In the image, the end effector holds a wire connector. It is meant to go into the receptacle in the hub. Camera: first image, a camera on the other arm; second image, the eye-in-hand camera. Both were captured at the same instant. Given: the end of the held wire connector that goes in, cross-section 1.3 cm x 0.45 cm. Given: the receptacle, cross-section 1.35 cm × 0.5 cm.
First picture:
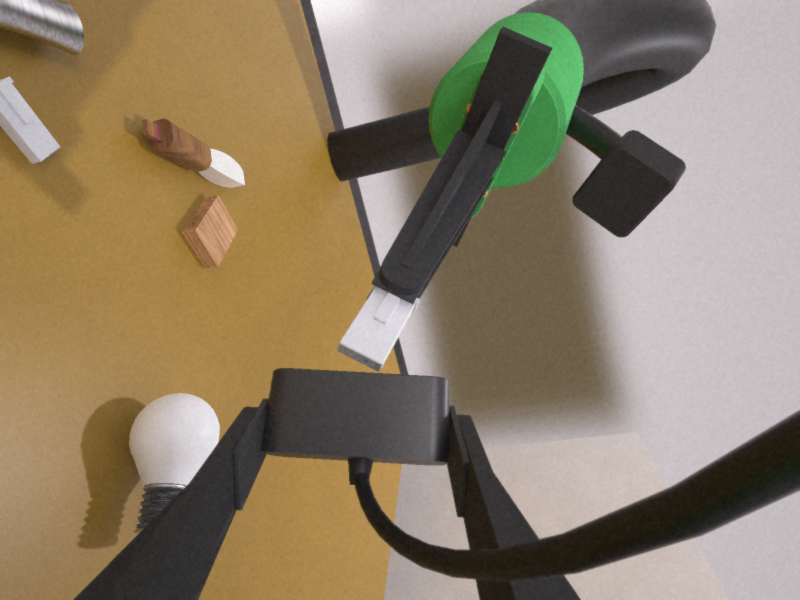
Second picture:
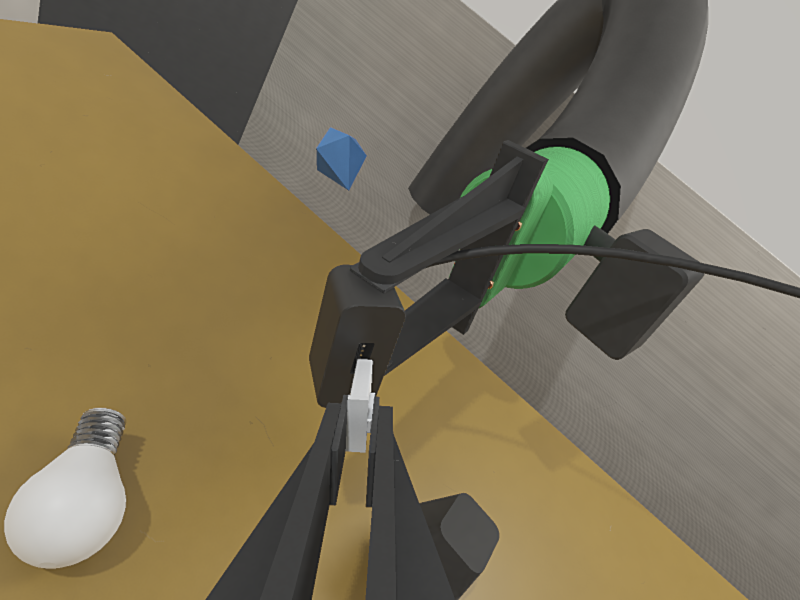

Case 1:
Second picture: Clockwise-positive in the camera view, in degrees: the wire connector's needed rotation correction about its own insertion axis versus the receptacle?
9°
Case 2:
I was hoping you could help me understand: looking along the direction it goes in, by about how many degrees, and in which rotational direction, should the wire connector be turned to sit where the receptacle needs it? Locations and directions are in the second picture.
9° clockwise
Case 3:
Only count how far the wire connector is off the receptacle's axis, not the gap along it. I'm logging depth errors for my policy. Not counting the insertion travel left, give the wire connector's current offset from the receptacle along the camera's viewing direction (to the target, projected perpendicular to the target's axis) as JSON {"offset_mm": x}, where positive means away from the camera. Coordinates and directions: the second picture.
{"offset_mm": 2}
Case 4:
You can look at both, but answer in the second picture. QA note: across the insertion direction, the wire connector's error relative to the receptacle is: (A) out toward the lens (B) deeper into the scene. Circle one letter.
B
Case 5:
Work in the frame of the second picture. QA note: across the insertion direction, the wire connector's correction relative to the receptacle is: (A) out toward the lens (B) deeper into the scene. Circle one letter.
A
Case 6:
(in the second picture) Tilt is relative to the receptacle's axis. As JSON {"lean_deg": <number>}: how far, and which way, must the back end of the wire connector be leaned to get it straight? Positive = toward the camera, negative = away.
{"lean_deg": -28}
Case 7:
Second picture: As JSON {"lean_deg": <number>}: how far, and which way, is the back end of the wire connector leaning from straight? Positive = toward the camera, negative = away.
{"lean_deg": 28}
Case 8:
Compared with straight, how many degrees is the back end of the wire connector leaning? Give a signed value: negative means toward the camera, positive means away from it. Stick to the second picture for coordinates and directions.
-28°
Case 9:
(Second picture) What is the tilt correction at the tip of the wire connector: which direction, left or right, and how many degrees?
Left, 11°
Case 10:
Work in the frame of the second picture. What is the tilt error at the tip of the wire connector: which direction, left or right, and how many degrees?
Right, 11°
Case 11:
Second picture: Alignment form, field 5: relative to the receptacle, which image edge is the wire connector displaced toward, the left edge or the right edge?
Left edge
